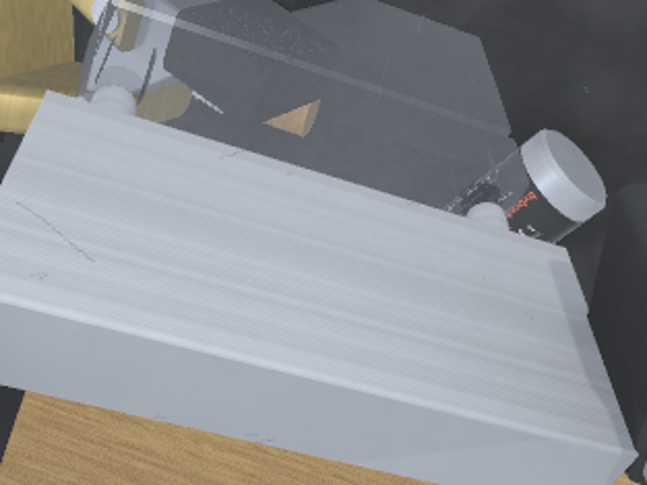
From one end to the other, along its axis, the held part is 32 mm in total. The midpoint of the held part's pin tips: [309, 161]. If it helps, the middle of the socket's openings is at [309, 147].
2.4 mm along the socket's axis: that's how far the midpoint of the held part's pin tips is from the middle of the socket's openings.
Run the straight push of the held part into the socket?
Yes. It's lined up and straight, so slide it straight in.
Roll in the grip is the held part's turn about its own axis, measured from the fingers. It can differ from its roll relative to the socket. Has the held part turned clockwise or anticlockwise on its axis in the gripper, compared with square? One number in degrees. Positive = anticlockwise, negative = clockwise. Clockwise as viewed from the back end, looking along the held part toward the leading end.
-21
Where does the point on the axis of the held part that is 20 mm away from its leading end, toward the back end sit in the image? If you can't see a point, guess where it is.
[309, 300]
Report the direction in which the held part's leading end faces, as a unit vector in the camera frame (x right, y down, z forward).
[-0.02, -0.60, 0.80]
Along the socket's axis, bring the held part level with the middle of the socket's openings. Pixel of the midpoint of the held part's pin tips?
[309, 147]
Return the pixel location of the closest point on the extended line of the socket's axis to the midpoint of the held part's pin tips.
[309, 160]
